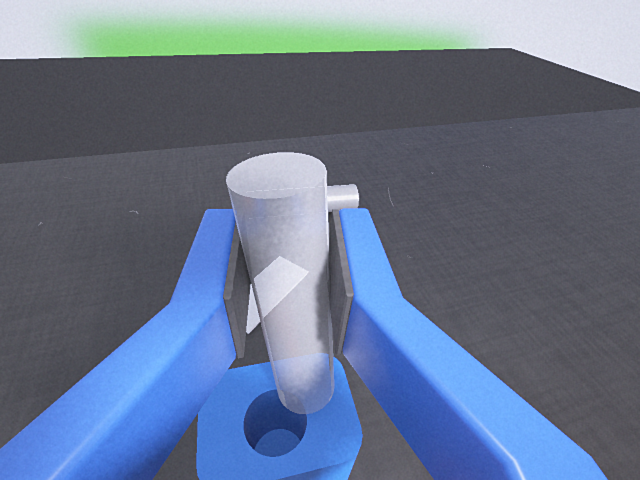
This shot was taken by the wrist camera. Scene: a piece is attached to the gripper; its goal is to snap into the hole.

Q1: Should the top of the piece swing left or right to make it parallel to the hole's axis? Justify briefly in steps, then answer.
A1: Lower end at (306, 386)
50 mm back along its center line: (292, 289)
If it were straight, that would be at (311, 298)
The difference has a component of 18.2 px left
At about 3.81 px/mm, that's 18.2 / 3.81 = 4.8 mm
Its top leans asin(4.8 / 50) = 6° that way, so its lower end points right
Final answer: right
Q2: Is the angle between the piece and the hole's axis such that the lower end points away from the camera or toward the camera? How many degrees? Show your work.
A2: If it were straight, the piece would be seen about 25° from end-on
It's seen about 29° from end-on
Its top leans 29 - 25 = 4° away from the camera, so its lower end points toward the camera
Final answer: toward, 4°
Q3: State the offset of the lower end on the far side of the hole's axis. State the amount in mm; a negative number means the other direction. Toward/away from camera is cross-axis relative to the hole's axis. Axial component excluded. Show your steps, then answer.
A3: Lower end at (306, 386), hole at (275, 420)
Gap along the axis ≈ 1.2 mm
Pushed straight in, it lands at (306, 388)
Its miss has a component of 31.3 px away from the camera
Scale that way ≈ 2.96 px/mm
Offset = 31.3 / 2.96 = 10.6 mm
Final answer: 10.6
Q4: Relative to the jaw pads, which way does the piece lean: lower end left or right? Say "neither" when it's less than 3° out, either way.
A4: right
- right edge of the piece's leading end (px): (331, 384)
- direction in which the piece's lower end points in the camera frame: [0.05, 0.79, 0.62]
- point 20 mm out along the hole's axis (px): (273, 394)
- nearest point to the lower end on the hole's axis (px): (275, 419)
